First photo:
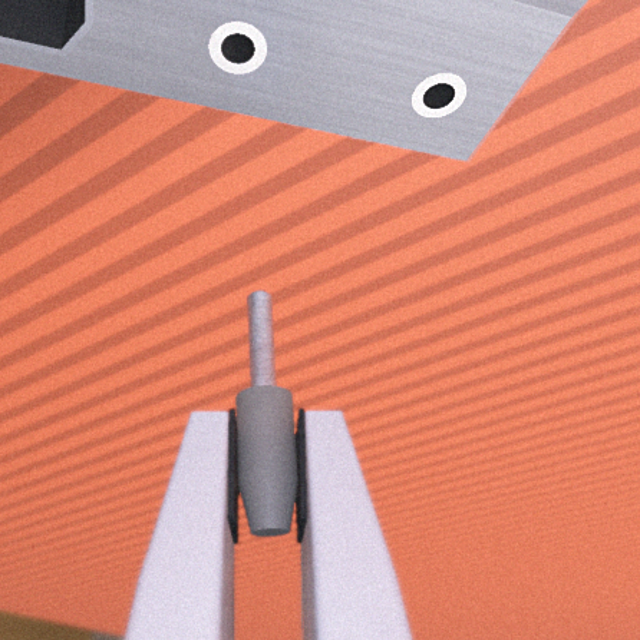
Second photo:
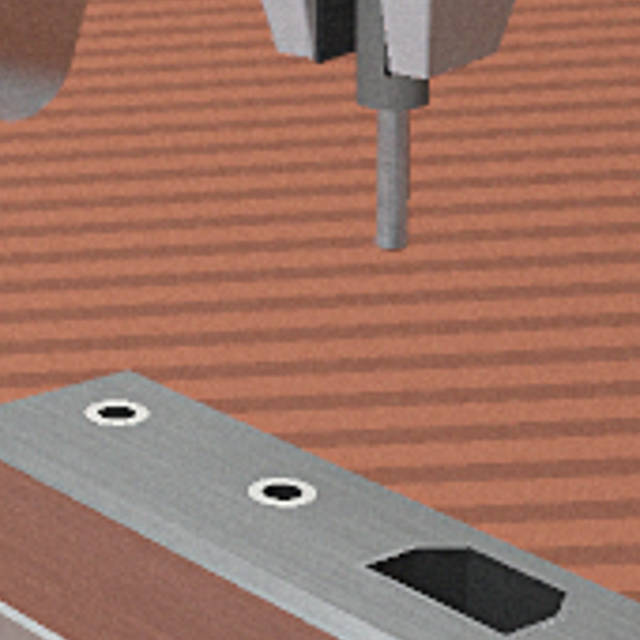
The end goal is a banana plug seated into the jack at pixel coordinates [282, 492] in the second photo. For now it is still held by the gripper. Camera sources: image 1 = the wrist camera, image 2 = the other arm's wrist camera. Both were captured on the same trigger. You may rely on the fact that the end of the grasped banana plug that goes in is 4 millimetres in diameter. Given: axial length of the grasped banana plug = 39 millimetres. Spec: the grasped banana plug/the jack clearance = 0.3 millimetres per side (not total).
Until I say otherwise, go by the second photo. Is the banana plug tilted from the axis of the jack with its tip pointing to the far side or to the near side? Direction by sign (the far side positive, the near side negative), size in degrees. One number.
-1

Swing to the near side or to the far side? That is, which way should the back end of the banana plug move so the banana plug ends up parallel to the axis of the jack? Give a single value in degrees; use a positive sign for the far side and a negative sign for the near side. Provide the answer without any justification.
-1

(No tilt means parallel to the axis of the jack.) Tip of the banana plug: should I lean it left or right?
Left.

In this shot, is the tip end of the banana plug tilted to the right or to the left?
It's tilted to the right.

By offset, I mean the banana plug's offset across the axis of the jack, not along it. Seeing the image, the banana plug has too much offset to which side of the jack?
The right

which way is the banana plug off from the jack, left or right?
right

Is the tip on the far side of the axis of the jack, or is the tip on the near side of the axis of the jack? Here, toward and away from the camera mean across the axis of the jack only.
Far side
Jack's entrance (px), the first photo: (237, 48)
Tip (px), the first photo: (259, 295)
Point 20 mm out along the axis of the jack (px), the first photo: (236, 165)
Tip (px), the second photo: (392, 248)
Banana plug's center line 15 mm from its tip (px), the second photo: (392, 126)
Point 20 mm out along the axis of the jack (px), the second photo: (287, 323)
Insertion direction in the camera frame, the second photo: [-0.01, 0.98, 0.21]
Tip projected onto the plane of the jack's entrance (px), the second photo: (385, 419)
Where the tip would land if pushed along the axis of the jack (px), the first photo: (258, 187)
